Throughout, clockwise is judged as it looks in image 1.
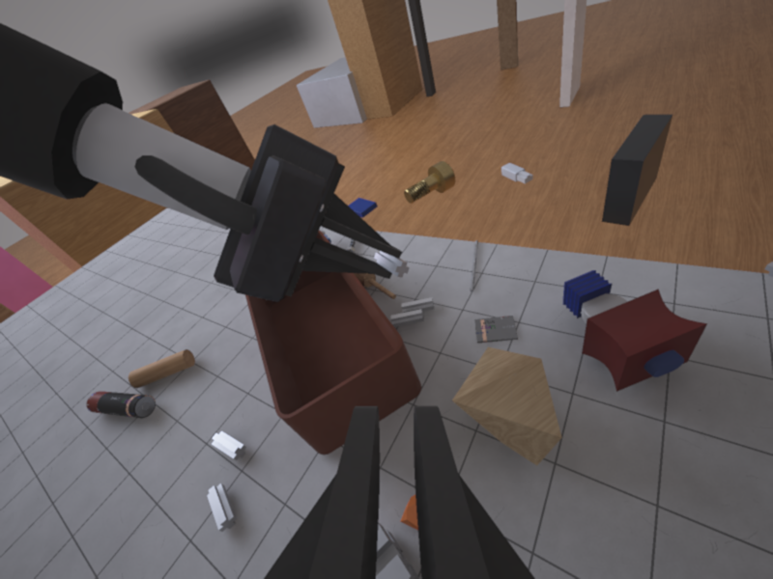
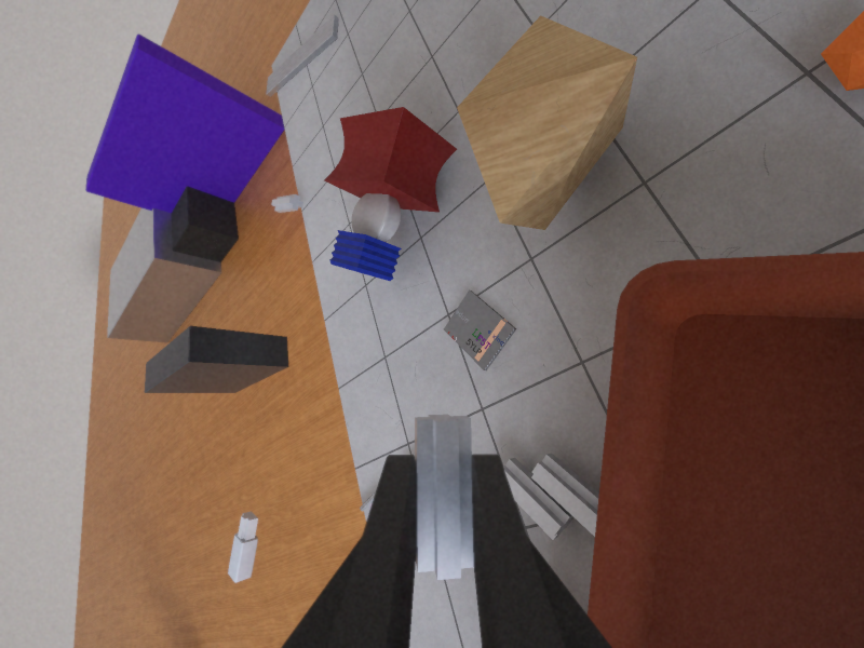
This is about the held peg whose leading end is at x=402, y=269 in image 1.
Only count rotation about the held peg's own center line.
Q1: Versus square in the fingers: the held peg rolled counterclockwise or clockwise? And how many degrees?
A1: 10 degrees counterclockwise

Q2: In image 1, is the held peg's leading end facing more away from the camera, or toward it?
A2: Toward
